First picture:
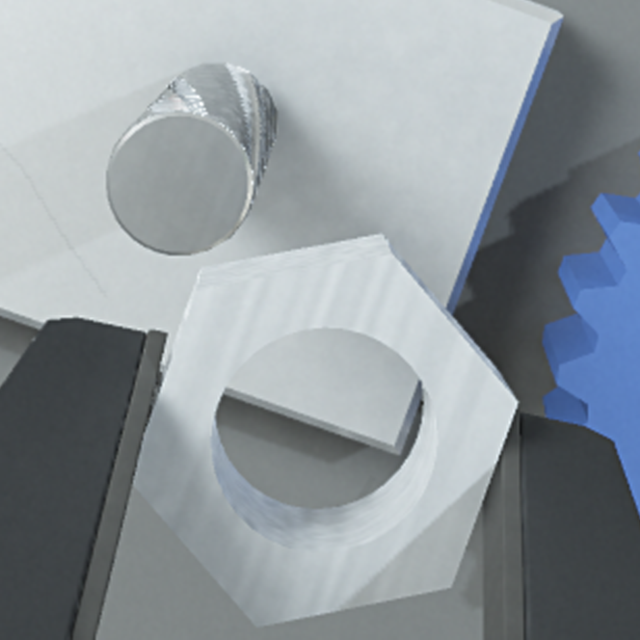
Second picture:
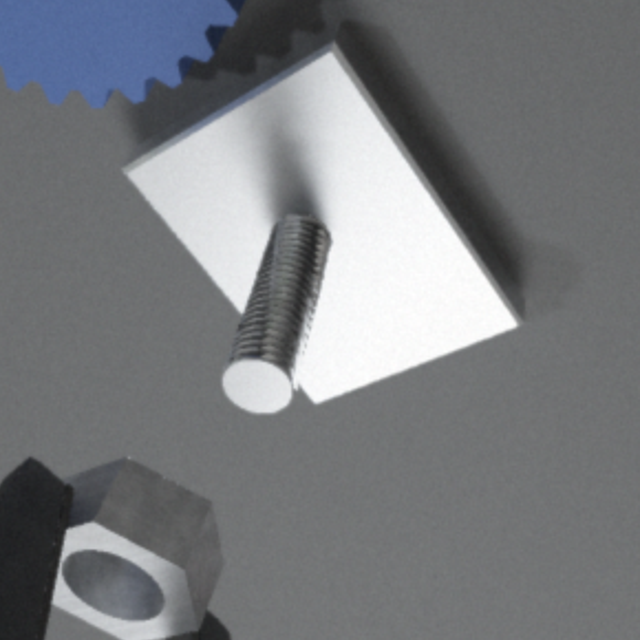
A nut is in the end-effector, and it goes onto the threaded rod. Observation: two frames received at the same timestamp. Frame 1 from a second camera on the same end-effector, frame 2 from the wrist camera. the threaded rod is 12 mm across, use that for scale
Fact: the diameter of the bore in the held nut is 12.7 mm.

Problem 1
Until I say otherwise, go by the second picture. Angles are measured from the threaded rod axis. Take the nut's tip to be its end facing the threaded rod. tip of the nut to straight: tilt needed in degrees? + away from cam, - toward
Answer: +2.1°

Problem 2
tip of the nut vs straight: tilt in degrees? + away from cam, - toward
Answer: -2.1°

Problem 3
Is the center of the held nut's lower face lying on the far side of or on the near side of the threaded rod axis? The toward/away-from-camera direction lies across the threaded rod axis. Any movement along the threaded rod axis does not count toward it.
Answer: near side

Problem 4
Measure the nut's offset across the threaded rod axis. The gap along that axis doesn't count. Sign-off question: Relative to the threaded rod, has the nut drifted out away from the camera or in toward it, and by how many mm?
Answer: In toward the camera, 11 mm

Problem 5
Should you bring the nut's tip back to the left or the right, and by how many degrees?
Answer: The left, 4.1°

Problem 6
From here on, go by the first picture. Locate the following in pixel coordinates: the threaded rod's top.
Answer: [179, 184]

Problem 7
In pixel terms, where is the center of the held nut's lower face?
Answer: [319, 405]

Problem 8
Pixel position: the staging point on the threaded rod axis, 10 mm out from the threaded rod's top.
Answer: [166, 204]

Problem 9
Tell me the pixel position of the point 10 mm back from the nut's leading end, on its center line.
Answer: [324, 439]

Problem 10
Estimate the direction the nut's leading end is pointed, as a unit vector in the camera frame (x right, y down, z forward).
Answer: [-0.11, -0.02, 0.99]

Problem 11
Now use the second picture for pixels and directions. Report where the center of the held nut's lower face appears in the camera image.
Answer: [143, 519]

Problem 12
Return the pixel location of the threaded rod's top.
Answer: [257, 387]

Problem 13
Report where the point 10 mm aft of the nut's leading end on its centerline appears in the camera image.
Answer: [113, 585]

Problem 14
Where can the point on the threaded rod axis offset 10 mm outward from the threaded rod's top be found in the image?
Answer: [243, 431]

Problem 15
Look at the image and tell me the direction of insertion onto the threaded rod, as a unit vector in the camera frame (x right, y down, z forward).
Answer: [0.24, -0.64, 0.73]

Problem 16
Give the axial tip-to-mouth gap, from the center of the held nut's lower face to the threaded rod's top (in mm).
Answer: 40

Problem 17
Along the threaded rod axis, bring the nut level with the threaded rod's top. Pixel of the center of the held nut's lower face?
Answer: [218, 317]

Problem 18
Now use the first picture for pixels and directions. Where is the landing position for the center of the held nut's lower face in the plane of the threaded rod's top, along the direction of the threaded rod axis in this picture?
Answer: [332, 278]

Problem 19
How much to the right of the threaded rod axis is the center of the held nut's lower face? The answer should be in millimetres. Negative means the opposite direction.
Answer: 12
